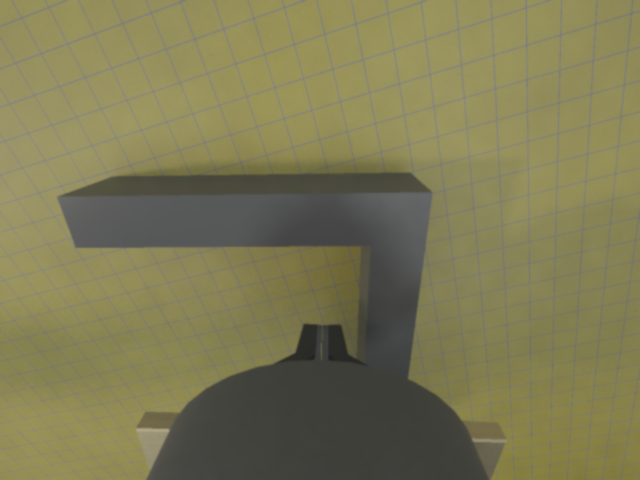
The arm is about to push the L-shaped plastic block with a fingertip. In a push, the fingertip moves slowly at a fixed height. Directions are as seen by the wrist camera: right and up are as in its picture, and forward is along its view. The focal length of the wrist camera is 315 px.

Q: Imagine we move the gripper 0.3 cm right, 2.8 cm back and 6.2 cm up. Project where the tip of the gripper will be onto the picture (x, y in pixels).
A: [330, 180]

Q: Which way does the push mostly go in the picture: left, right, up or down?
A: up

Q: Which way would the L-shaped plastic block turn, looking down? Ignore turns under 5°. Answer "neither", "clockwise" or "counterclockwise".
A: neither
